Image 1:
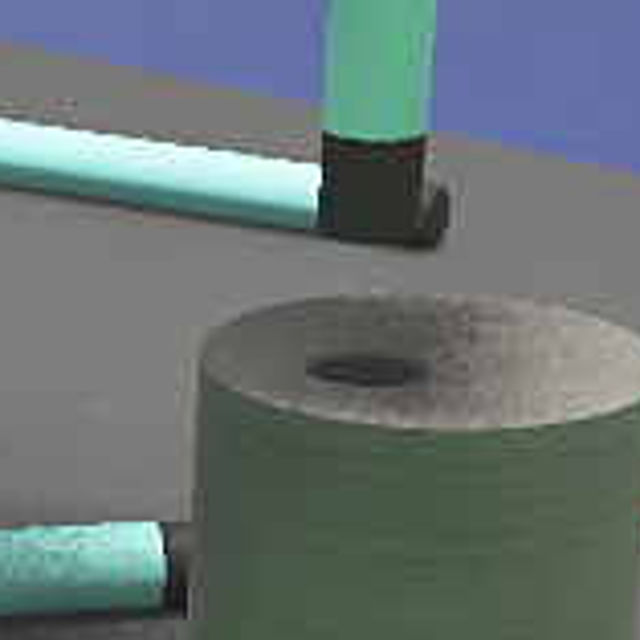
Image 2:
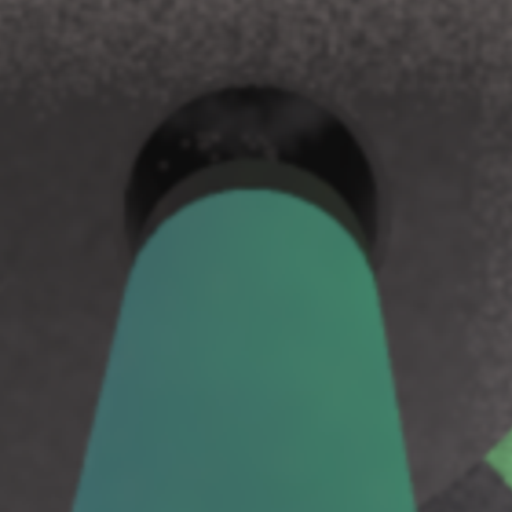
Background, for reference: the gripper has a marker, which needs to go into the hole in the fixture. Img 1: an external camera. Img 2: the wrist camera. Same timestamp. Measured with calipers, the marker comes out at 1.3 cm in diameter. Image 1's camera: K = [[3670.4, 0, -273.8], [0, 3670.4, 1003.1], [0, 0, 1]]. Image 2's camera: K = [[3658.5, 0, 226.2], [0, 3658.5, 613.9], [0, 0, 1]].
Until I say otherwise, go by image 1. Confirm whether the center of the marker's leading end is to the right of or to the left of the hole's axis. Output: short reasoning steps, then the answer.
Leading end at (367, 234), hole at (365, 367)
Gap along the axis ≈ 17.5 mm
Pushed straight in, it lands at (358, 366)
Its miss has a component of 6.8 px left
Scale that way ≈ 7.79 px/mm
Offset = 6.8 / 7.79 = 0.9 mm
Answer: Left
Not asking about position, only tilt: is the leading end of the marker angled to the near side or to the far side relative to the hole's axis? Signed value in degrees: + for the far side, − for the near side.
-1
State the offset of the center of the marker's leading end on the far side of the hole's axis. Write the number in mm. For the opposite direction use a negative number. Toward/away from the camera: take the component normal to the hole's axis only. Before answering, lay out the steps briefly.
Leading end at (367, 234), hole at (365, 367)
Gap along the axis ≈ 17.5 mm
Pushed straight in, it lands at (358, 366)
Its miss has a component of 0.4 px to the far side
Scale that way ≈ 2.29 px/mm
Offset = 0.4 / 2.29 = 0.2 mm
Answer: 0.2
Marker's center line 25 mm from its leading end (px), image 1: (380, 36)
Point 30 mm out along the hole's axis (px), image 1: (380, 137)
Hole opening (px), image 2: (251, 215)
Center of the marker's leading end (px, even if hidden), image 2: (252, 276)
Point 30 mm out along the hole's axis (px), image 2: (255, 296)
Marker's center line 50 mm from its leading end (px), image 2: (246, 464)
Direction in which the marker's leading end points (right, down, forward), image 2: [0.01, -0.24, 0.97]
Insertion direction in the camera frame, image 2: [0.00, -0.24, 0.97]
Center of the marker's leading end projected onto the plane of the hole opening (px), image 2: (250, 229)
